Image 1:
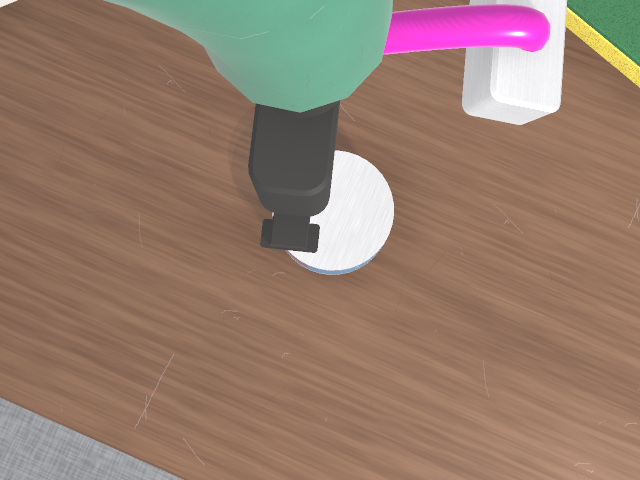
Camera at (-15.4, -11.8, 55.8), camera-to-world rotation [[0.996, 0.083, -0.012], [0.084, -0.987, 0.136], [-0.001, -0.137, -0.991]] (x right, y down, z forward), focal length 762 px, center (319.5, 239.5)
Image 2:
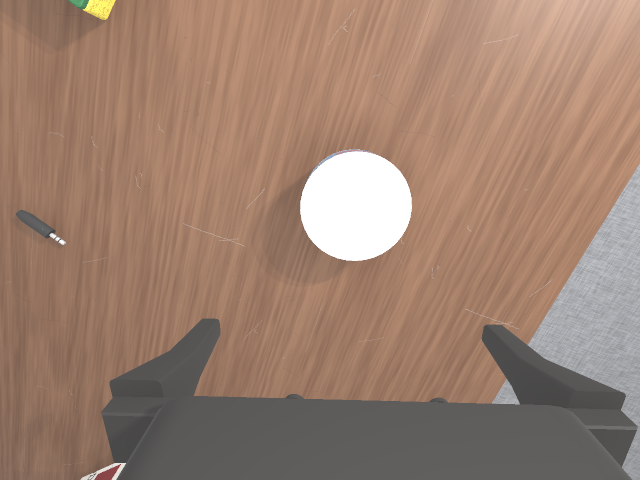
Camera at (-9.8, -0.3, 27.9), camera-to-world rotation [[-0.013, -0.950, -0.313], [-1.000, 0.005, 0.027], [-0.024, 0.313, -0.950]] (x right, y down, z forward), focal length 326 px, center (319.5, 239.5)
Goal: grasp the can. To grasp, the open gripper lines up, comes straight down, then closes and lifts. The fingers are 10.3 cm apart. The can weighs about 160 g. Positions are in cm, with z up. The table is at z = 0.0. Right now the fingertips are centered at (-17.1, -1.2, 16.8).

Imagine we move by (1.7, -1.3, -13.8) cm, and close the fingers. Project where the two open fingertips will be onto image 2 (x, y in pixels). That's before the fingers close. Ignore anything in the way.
(290, 208) and (422, 210)

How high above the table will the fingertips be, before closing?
3.0 cm

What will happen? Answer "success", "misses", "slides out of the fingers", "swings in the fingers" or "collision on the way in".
success

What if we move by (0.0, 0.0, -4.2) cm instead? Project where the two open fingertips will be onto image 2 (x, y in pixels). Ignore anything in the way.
(245, 281) and (446, 285)

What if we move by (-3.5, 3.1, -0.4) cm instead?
(162, 389) and (394, 395)

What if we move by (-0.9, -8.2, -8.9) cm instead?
(387, 262) and (546, 265)

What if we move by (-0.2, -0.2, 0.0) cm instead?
(226, 331) and (487, 337)
